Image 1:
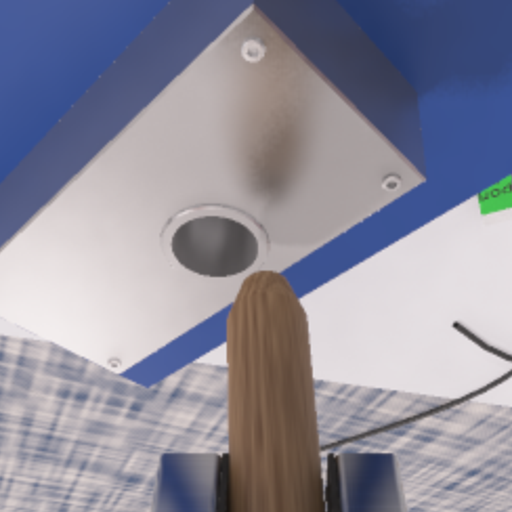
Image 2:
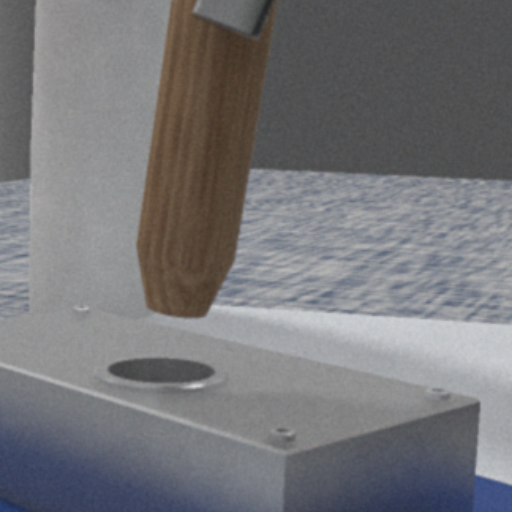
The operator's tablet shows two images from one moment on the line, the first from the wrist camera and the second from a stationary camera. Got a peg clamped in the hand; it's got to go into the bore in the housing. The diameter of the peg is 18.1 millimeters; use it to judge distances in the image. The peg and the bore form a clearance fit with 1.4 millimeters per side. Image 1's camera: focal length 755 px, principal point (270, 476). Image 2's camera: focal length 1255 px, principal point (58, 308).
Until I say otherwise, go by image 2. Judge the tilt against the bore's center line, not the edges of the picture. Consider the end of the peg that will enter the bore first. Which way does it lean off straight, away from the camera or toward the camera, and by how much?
Away from the camera, 3°

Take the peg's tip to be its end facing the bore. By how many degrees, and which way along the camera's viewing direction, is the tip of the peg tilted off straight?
3° away from the camera

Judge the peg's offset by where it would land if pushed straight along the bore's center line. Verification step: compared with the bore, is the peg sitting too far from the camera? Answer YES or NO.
NO

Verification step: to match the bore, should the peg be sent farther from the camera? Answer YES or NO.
YES

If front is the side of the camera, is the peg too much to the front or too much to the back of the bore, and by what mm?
Too much to the front, 12.2 mm.

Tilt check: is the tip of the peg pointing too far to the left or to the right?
left

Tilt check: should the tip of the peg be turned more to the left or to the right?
right

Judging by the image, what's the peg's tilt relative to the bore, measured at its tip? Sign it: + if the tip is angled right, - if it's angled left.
-7°

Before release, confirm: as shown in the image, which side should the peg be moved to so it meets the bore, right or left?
Left

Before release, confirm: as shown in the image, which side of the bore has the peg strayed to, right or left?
Right
